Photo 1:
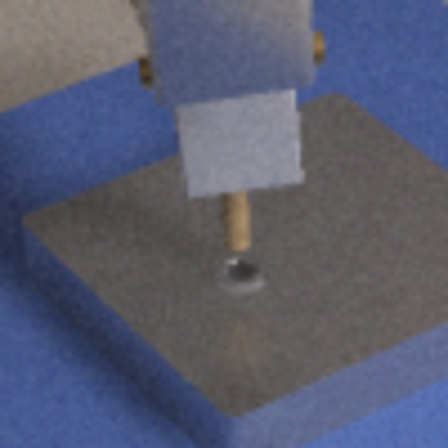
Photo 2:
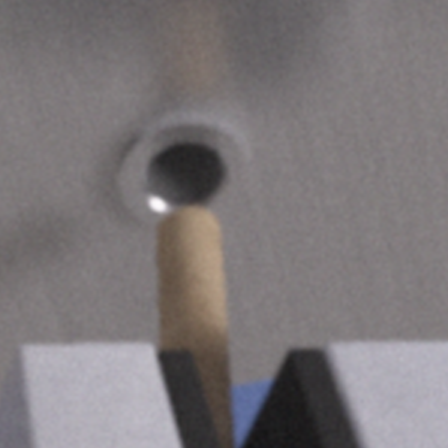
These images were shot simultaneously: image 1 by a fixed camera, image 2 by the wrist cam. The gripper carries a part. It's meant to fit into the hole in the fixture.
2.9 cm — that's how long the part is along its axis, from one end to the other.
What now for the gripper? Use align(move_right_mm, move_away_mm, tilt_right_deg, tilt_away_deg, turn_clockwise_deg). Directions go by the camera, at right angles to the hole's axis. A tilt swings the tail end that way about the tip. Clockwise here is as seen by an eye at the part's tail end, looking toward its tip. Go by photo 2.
align(-0.2, -0.6, -1, -2, 0)
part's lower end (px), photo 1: (236, 243)
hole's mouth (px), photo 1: (240, 269)
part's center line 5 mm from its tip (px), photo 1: (235, 217)
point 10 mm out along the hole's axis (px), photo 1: (239, 218)
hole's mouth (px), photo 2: (183, 177)
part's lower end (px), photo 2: (187, 231)
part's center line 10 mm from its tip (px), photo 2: (193, 331)
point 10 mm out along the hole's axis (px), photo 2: (185, 266)
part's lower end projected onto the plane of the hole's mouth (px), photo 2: (186, 184)
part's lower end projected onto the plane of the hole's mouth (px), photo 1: (237, 270)

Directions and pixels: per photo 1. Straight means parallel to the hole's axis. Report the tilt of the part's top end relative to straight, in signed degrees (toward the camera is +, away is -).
+2°
